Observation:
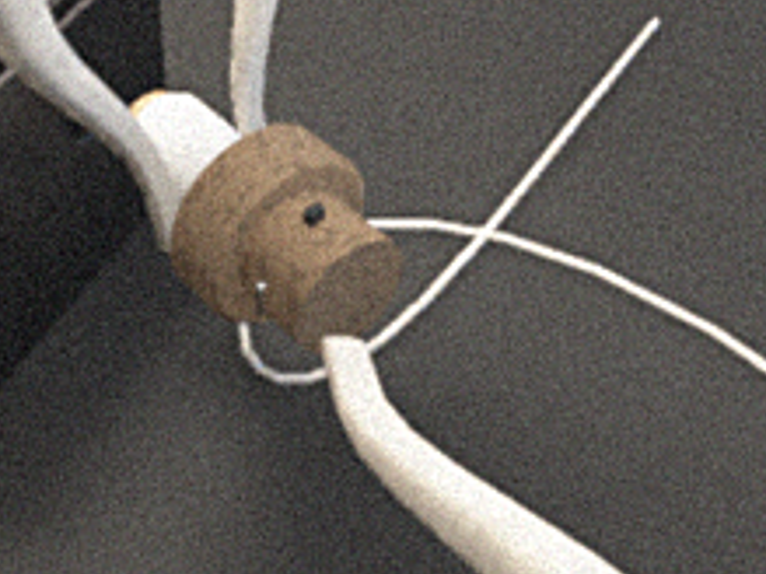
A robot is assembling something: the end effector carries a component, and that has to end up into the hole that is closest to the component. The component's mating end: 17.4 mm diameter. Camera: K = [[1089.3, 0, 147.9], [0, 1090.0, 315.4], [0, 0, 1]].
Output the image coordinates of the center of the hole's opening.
[88, 107]
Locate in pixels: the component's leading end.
[149, 124]
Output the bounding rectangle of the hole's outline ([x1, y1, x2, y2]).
[67, 72, 107, 141]
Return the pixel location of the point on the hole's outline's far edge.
[104, 112]
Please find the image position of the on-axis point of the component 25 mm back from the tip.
[209, 175]
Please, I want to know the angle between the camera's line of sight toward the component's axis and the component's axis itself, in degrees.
45.8
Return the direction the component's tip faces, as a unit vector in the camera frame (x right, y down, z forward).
[-0.54, -0.58, 0.61]
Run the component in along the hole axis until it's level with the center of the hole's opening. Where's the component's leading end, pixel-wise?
[86, 102]
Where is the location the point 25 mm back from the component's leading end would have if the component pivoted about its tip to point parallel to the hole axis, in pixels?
[240, 155]
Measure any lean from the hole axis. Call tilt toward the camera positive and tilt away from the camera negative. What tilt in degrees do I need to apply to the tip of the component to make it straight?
+19.7°
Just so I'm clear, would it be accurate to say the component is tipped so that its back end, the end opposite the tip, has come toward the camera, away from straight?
Yes
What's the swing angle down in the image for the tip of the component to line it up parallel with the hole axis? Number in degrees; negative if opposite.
15.4
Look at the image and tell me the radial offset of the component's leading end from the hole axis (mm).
2
